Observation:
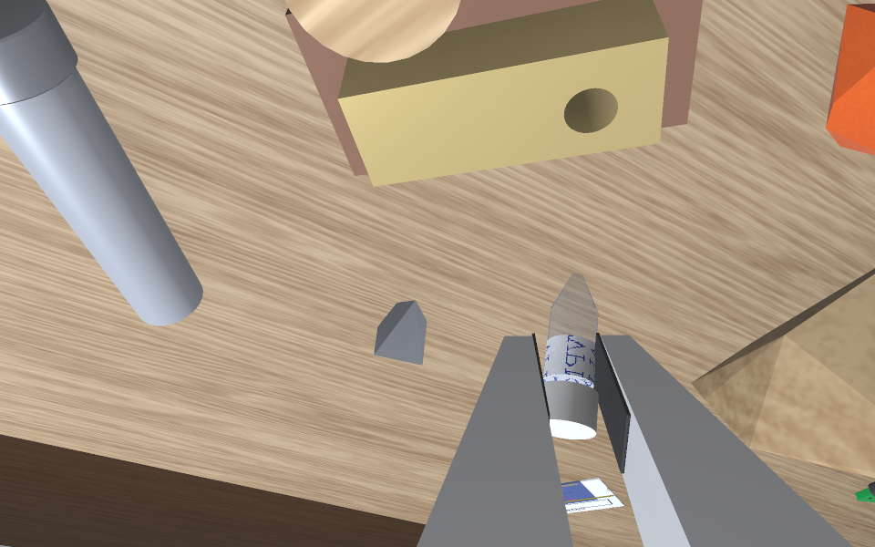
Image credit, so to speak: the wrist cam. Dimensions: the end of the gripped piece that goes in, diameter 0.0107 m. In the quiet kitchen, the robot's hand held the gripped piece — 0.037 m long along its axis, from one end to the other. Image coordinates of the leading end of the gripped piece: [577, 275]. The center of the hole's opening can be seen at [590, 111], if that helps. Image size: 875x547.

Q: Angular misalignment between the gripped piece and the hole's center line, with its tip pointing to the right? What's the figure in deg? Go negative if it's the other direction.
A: 12

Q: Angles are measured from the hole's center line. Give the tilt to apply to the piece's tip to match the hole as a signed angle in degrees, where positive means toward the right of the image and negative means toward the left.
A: -12°

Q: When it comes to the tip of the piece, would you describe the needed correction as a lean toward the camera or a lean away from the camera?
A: Away

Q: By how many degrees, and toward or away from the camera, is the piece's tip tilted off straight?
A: 6 degrees, toward the camera.

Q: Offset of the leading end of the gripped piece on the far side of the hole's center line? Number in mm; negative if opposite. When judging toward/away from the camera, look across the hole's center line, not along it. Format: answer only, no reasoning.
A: 32.1

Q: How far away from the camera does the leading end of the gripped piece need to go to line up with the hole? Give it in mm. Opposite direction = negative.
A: -32.1
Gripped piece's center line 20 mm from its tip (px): [570, 353]
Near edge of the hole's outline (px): [587, 89]
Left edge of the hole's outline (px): [564, 117]
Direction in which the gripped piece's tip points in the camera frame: [0.20, -0.85, 0.49]
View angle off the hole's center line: 37 deg
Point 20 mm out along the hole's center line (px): [604, 173]
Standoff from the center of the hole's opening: 17.9 mm
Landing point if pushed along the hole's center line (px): [568, 222]
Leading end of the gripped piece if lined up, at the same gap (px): [603, 166]
